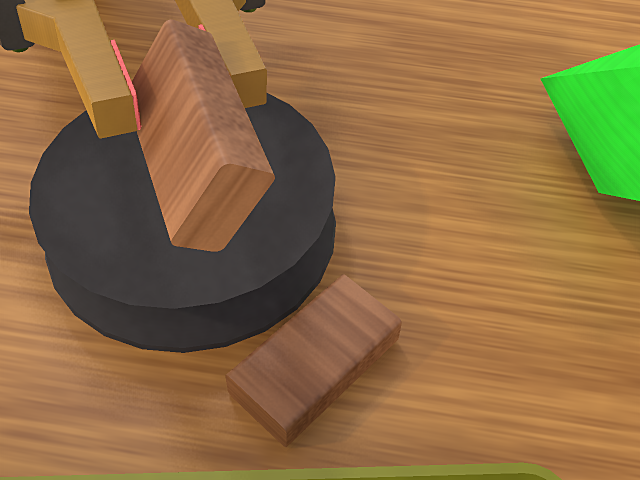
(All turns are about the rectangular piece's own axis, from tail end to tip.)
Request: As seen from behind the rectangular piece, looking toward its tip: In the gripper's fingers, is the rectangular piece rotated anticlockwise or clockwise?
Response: Anticlockwise
